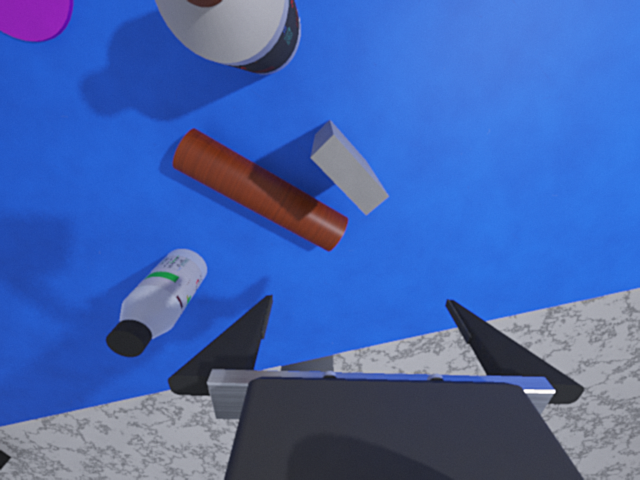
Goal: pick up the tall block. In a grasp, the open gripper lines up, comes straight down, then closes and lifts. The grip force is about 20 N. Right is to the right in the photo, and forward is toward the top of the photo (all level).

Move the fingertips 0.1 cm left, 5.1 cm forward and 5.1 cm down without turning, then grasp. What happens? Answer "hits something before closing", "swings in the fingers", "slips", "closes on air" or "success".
closes on air

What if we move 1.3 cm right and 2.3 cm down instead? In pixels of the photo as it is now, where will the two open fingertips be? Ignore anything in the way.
(300, 273) and (452, 276)

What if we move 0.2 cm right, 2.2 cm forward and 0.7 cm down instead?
(275, 253) and (451, 258)

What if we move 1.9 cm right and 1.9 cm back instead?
(309, 325) and (473, 329)

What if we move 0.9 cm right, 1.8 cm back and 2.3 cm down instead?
(294, 297) and (439, 301)

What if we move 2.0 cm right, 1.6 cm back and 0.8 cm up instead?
(311, 332) and (483, 336)

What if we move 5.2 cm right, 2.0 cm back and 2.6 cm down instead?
(364, 298) and (506, 301)

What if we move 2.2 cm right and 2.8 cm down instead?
(316, 268) and (464, 272)
